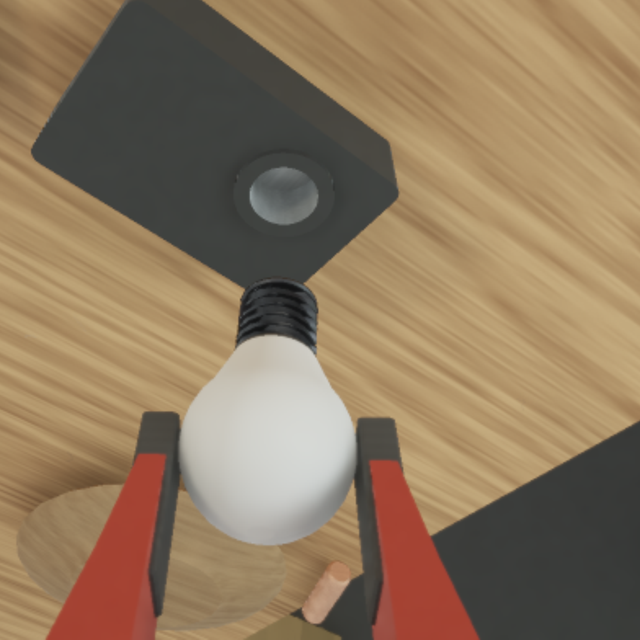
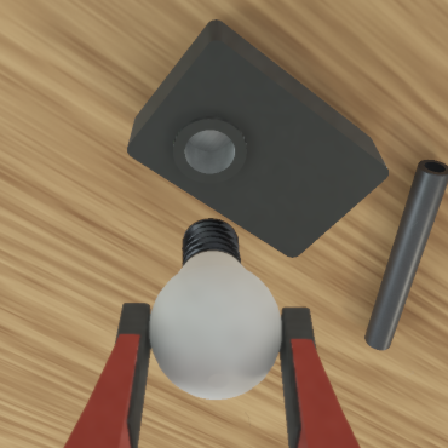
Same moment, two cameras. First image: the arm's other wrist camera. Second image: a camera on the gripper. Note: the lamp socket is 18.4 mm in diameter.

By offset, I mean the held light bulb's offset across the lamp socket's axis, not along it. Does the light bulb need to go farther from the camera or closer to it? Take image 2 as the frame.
Closer to the camera, by 4 mm.
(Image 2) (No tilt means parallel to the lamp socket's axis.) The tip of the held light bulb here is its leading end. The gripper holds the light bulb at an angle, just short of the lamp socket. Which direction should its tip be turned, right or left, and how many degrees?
Right, 2 degrees
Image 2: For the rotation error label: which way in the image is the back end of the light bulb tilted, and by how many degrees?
Right, 2°
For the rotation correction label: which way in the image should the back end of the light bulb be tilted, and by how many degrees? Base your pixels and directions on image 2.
Left, 2°
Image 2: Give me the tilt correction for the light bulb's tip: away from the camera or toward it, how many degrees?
Toward the camera, 4°
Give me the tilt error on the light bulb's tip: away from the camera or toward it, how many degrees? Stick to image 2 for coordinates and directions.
Away from the camera, 4°
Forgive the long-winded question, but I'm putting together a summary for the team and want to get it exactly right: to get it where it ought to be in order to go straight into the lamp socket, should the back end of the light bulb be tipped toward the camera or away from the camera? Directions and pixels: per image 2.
Away
